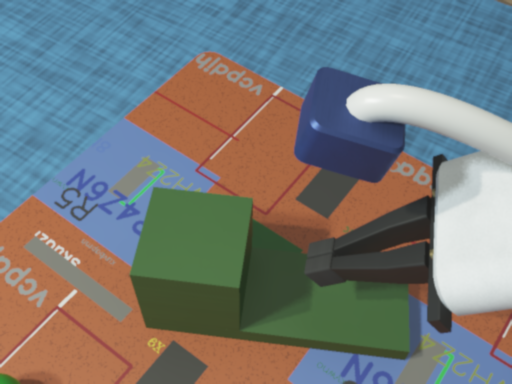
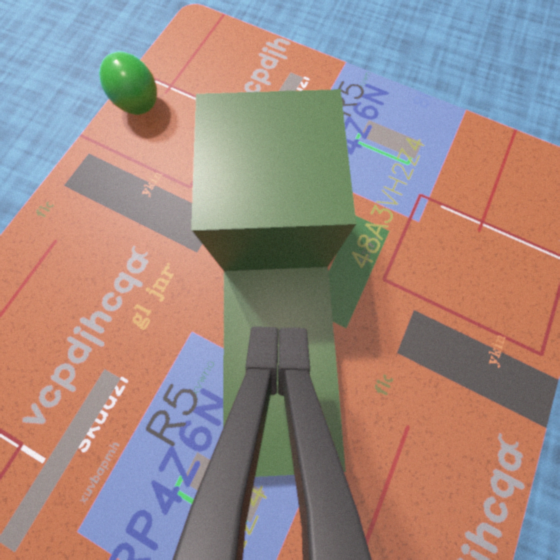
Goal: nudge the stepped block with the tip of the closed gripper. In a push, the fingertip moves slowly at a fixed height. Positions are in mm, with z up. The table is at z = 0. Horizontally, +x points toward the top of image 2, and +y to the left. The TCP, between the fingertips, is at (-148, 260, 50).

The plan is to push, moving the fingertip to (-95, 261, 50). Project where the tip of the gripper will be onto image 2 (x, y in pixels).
(276, 211)

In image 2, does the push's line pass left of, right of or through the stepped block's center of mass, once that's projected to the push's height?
Through it

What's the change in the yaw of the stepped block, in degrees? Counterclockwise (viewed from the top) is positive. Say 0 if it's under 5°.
0

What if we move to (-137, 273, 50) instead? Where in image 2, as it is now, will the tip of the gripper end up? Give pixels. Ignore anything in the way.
(243, 312)

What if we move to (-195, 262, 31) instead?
(272, 464)

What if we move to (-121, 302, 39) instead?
(180, 276)

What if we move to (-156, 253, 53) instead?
(298, 366)
